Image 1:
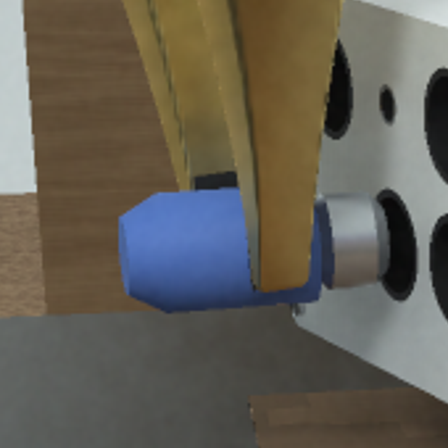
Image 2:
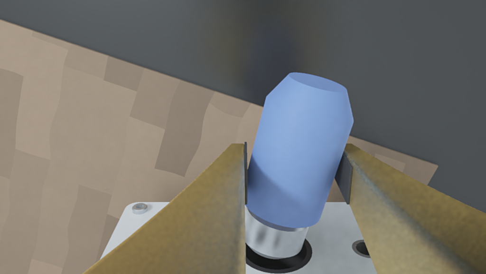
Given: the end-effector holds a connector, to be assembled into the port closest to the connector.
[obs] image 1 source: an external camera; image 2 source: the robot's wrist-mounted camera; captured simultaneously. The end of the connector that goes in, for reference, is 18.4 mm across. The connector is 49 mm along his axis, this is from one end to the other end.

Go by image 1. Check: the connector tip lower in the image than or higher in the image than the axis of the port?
higher
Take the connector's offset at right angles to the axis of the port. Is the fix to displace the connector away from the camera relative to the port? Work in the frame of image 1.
Yes
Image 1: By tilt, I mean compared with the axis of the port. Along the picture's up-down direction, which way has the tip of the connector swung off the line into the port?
Downward
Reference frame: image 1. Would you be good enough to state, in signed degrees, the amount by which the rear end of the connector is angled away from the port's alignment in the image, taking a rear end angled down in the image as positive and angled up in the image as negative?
-3°
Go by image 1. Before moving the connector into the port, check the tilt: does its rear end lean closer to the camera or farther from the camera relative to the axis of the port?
farther
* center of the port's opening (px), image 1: (393, 245)
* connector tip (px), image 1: (382, 237)
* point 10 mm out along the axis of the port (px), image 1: (346, 250)
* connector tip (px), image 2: (268, 244)
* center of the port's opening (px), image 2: (274, 248)
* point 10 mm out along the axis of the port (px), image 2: (275, 220)
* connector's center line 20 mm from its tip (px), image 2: (286, 184)
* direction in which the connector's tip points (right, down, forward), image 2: [-0.22, 0.91, 0.36]
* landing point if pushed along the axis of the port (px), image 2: (268, 253)
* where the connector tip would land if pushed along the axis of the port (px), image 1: (397, 236)
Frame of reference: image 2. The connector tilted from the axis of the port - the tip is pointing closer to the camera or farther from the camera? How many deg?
1° closer
